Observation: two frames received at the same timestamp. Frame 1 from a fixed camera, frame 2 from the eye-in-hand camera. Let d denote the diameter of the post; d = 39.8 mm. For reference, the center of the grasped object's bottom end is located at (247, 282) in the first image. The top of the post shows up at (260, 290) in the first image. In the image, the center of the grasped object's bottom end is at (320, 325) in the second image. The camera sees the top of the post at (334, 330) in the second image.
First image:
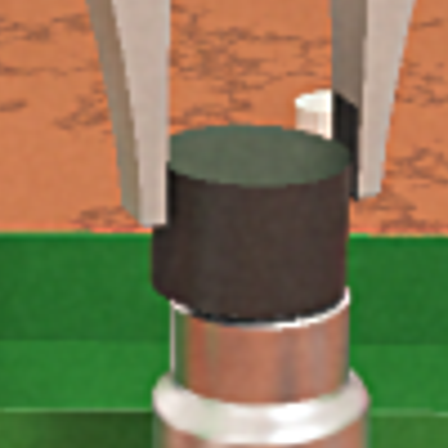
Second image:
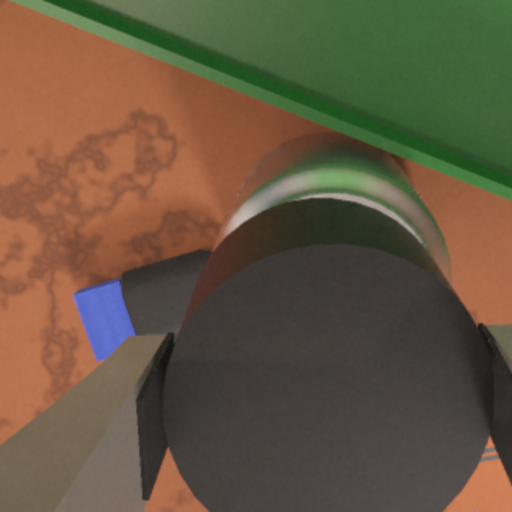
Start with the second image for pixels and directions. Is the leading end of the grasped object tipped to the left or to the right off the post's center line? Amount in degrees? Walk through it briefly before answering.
Leading end at (320, 325)
30 mm back along its center line: (330, 405)
If it were straight, that would be at (321, 406)
The difference has a component of 9.0 px to the right
At about 7.67 px/mm, that's 9.0 / 7.67 = 1.2 mm
Its rear end leans asin(1.2 / 30) = 2° that way, so its leading end points to the left
=> 2° left
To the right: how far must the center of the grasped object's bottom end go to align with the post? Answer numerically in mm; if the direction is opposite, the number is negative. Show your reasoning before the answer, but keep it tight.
Leading end at (320, 325), post at (334, 330)
Gap along the axis ≈ 1.8 mm
Pushed straight on, it lands at (320, 321)
Its miss has a component of 13.6 px to the left
Scale that way ≈ 5.92 px/mm
Offset = 13.6 / 5.92 = 2.3 mm
=> 2.3
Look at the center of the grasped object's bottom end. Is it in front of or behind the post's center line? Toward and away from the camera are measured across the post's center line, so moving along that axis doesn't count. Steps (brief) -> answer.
The second image: leading end at (320, 325), post at (334, 330)
The first image: leading end at (247, 282), post at (260, 290)
Let g be the gap along the axis, d the offset away from the second image's camera, and s the offset to the right in the second image
s ≈ -2.3 mm
In the second image it looks -0.9 mm out along the axis: 0.35 g + 0.94 d + 0.02 s = -0.9
In the first image it looks 1.9 mm out along the axis: 0.93 g - 0.34 d + 0.15 s = 1.9
Solving: g = 1.8 mm, d = -1.6 mm
=> In front
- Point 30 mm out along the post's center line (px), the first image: (260, 163)
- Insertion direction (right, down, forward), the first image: [0.00, 0.95, 0.30]
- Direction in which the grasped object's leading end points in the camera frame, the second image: [-0.06, -0.17, 0.98]
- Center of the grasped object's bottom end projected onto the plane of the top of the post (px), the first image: (247, 289)
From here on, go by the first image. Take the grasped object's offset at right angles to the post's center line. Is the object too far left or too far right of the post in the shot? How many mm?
Left, 2.7 mm
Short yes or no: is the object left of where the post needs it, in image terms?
Yes
